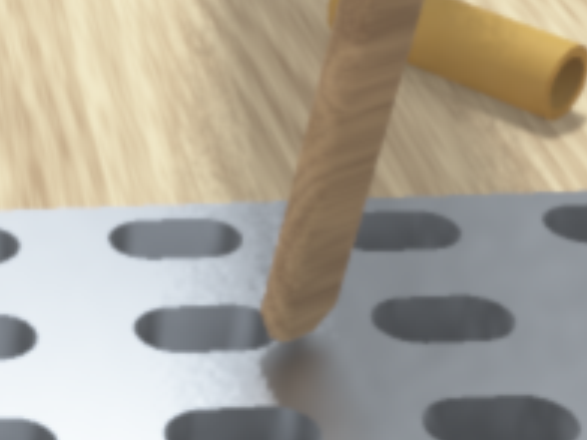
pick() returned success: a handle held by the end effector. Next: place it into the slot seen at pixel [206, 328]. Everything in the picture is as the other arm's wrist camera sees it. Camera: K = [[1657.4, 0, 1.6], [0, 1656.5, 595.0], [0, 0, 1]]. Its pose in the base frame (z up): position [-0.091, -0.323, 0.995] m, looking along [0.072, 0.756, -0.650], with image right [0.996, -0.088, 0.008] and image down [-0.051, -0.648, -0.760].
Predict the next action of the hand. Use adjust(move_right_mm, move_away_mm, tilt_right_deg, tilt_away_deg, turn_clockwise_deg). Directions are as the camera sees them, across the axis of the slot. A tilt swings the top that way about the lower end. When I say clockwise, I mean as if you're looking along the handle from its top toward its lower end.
adjust(-12.0, 1.3, -6, -2, 36)
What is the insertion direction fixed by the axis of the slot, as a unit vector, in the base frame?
[0.00, 0.00, -1.00]
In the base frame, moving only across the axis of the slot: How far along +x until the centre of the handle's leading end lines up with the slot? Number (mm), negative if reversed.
-11.2
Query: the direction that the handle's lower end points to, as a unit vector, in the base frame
[-0.11, 0.00, -0.99]
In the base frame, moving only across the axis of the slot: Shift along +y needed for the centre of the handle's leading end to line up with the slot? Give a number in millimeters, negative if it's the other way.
4.3
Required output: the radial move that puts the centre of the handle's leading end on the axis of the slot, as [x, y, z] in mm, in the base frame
[-11.2, 4.3, 0.0]
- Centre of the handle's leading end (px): [292, 331]
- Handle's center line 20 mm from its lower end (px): [327, 200]
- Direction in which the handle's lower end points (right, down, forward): [-0.12, 0.76, 0.64]
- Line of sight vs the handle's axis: 61°
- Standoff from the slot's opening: 1.7 mm
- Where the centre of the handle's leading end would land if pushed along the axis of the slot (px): [290, 341]
